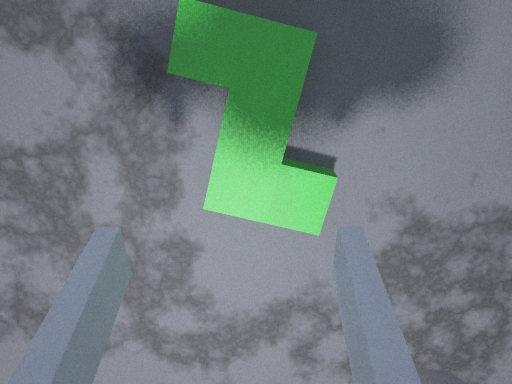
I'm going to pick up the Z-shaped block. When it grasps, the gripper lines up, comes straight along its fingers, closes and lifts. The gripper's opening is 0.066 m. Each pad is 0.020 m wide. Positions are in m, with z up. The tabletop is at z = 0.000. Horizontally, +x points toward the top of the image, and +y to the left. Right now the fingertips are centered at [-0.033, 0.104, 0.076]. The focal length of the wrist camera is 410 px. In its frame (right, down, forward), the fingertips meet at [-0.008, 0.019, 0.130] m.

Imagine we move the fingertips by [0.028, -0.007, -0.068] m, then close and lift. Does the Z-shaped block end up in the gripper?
Yes

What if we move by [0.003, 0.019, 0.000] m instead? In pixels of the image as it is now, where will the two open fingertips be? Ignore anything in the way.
[66, 242] and [275, 242]

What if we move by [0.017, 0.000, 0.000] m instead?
[120, 201] and [338, 200]

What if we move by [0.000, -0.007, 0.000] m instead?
[149, 251] and [357, 250]
